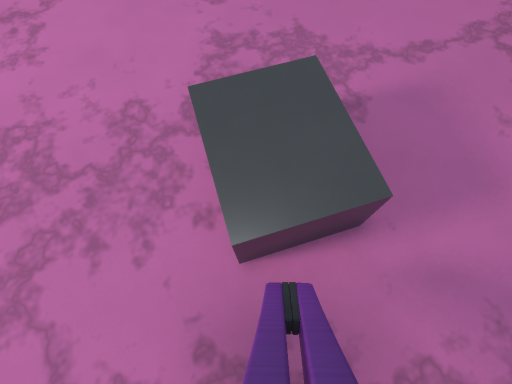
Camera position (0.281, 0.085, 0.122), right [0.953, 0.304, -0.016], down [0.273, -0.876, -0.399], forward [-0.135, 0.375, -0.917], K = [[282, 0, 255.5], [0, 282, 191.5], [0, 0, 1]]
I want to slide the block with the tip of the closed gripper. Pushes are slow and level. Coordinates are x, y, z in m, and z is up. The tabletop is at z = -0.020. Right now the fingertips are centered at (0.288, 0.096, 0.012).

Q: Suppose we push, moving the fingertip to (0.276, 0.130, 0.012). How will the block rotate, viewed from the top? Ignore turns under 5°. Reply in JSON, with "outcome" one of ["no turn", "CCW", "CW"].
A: {"outcome": "no turn"}

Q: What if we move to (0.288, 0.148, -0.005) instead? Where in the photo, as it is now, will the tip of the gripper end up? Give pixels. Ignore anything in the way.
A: (312, 185)

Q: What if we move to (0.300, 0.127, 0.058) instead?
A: (381, 166)

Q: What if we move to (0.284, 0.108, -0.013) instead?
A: (281, 265)

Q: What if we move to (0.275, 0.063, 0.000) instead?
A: (228, 370)
